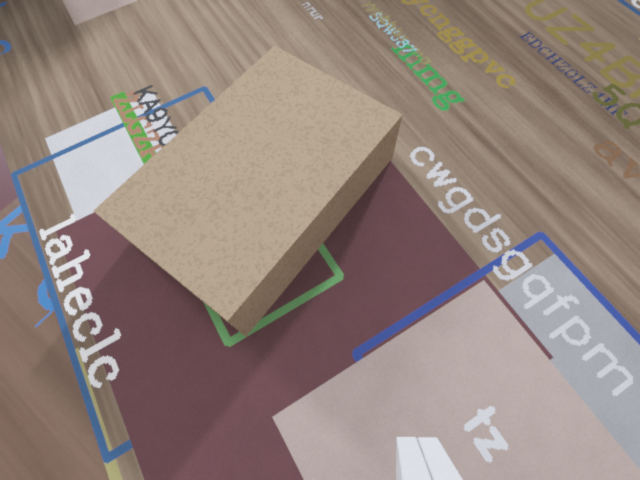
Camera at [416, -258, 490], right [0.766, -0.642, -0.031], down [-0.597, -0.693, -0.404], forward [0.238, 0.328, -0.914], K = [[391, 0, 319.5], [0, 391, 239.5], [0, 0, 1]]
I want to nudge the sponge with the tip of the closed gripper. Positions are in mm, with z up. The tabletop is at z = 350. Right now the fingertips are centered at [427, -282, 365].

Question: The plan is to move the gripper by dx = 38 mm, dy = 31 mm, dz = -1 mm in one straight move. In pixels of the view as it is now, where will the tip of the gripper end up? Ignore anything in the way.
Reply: [428, 291]

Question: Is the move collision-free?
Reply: Yes
